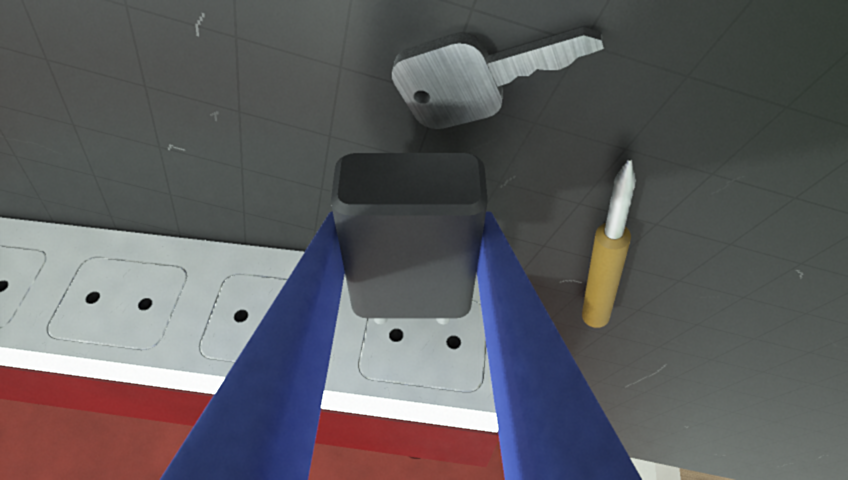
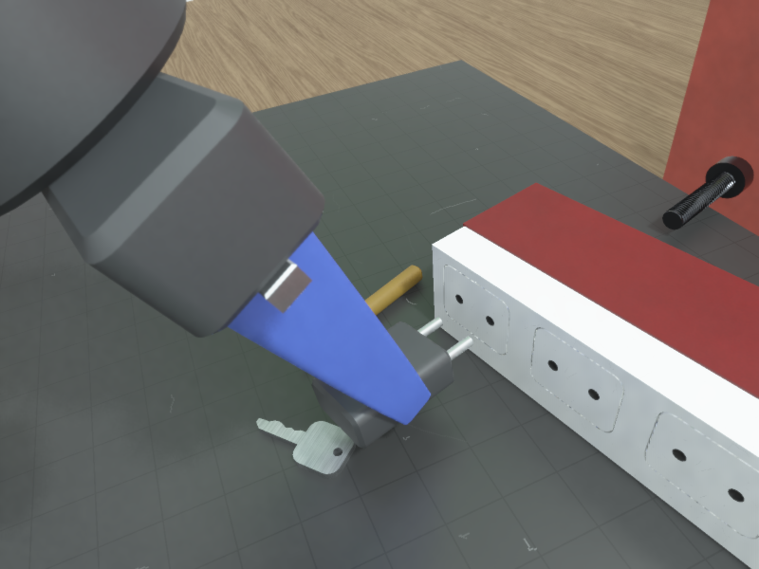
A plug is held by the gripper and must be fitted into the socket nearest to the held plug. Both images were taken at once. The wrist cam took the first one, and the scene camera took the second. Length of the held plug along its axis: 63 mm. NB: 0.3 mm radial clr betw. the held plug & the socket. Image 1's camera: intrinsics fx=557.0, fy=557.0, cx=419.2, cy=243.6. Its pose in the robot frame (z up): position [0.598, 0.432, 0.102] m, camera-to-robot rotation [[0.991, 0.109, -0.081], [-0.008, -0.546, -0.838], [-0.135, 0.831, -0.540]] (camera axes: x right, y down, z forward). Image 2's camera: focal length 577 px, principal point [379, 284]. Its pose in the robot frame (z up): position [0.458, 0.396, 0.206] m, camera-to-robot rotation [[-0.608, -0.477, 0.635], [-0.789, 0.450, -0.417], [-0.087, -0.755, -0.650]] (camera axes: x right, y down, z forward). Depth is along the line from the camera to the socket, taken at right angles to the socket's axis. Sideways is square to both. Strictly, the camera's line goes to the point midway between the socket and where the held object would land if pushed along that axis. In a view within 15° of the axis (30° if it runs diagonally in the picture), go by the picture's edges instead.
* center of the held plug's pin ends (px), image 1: [412, 318]
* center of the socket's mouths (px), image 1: [424, 338]
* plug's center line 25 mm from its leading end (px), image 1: [411, 273]
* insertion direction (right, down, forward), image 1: [0.01, 0.55, 0.84]
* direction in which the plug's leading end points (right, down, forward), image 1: [0.00, 0.59, 0.81]
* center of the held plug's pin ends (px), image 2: [455, 330]
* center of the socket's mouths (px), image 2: [474, 309]
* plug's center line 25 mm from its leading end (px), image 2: [410, 361]
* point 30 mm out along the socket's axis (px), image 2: [422, 343]
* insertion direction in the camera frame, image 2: [0.79, -0.45, 0.42]
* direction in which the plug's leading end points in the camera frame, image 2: [0.79, -0.49, 0.38]
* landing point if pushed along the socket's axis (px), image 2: [480, 313]
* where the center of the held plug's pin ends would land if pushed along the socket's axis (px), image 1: [413, 338]

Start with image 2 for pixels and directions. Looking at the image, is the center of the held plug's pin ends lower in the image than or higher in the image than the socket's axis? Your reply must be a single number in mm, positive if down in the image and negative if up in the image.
+2.8

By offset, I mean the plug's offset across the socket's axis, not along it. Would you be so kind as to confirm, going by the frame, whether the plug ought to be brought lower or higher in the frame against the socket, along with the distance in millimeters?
Higher, 2.8 mm

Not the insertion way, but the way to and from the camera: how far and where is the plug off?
2.7 mm too close to the camera

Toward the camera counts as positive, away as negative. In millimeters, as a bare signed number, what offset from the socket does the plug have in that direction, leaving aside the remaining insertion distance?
2.7

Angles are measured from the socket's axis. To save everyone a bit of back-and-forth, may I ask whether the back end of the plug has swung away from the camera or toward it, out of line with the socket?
Away

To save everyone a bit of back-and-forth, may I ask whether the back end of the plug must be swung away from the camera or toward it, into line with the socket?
Toward

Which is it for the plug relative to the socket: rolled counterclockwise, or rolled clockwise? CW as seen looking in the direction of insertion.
counterclockwise
